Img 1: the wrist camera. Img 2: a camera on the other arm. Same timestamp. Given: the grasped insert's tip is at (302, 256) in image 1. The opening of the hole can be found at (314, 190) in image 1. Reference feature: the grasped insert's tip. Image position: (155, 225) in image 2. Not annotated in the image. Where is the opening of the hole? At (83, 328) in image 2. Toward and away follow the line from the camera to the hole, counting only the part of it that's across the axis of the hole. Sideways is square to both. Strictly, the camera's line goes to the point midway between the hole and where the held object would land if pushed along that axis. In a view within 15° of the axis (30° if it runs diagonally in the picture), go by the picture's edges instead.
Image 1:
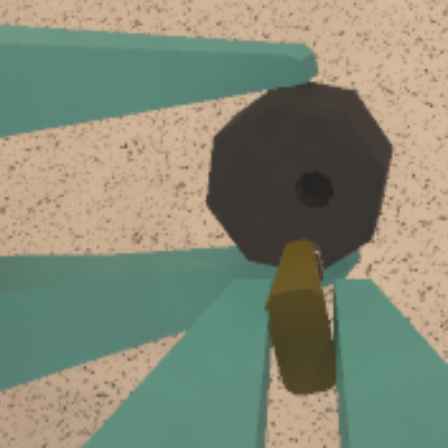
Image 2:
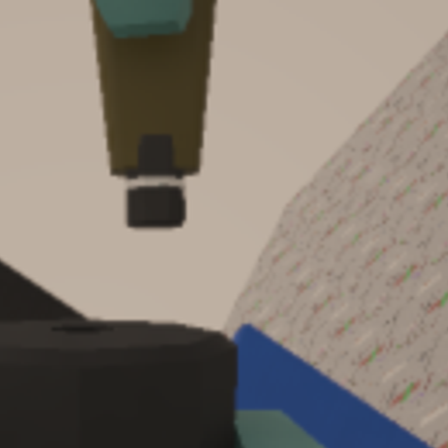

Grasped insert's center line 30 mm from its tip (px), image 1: (302, 336)
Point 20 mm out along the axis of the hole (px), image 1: (291, 234)
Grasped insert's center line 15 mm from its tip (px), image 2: (154, 73)
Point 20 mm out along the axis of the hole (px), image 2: (82, 125)
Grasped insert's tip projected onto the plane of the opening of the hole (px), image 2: (155, 330)
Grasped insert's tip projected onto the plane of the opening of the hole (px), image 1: (313, 232)
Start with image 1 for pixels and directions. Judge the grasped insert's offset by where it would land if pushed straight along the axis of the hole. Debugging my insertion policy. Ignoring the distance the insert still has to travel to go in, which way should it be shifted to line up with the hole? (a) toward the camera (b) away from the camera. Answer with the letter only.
a
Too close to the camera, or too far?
Too far.
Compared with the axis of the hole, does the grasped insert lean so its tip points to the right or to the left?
Left
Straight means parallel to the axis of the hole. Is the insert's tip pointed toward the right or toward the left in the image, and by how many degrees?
Toward the left, 8°
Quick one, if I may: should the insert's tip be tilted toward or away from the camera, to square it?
Toward
